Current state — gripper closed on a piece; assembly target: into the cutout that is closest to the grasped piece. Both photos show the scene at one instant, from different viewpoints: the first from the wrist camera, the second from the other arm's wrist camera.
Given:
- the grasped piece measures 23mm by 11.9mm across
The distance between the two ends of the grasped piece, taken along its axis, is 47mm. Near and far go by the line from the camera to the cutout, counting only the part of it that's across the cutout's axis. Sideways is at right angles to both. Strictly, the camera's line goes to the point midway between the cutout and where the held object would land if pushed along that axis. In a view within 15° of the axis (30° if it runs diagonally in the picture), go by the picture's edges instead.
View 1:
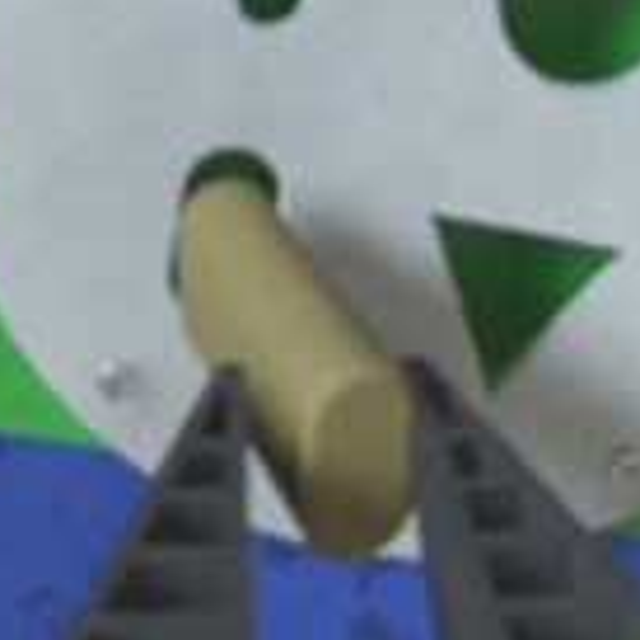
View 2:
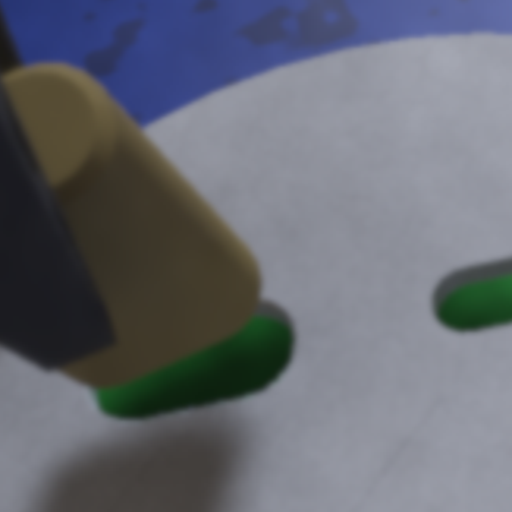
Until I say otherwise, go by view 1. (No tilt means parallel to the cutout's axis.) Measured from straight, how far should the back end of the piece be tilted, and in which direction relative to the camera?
3°, toward the camera
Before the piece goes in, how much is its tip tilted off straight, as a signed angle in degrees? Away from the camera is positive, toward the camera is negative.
-3°
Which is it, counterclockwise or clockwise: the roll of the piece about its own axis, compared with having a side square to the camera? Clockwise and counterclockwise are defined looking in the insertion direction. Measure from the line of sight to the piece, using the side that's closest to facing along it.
clockwise
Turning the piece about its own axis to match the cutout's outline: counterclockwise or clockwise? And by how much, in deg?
clockwise, 12°
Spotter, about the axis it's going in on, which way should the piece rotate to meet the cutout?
Clockwise
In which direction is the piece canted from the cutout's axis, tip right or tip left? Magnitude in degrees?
left, 18°
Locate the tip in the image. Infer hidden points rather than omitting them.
(224, 266)
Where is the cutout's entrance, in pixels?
(225, 237)
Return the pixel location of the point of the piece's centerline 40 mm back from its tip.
(339, 436)
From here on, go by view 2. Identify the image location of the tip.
(159, 311)
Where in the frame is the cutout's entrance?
(189, 358)
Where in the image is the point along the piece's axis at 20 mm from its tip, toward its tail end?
(91, 258)
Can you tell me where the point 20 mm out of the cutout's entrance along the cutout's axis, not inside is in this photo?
(124, 255)
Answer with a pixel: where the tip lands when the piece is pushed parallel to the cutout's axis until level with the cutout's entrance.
(188, 358)
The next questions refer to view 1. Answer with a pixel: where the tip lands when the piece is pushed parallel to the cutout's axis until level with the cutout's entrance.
(225, 237)
